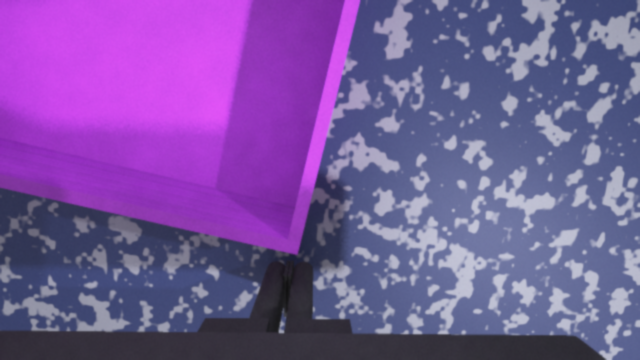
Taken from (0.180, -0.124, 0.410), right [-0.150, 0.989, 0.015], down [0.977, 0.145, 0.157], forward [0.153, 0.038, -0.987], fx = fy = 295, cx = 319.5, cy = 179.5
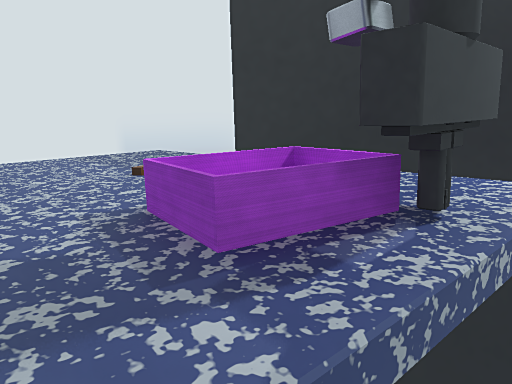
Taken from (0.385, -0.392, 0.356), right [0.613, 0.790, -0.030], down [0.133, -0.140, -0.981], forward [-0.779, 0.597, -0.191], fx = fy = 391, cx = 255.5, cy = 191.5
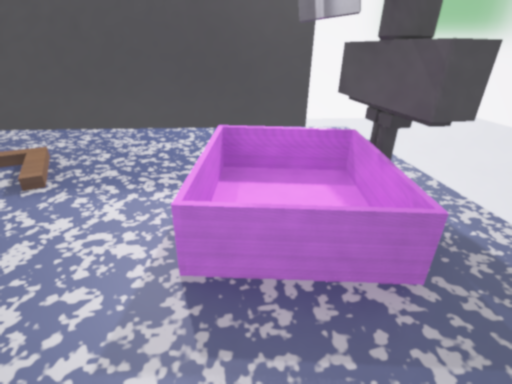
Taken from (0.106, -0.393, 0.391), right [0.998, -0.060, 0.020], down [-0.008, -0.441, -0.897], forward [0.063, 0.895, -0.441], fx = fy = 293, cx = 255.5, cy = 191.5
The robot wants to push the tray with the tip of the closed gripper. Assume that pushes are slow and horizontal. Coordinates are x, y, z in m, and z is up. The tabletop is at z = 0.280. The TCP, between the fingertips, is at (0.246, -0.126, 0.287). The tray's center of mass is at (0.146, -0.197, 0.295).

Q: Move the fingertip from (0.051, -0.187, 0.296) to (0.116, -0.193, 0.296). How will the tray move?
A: It slides along with almost no turn.
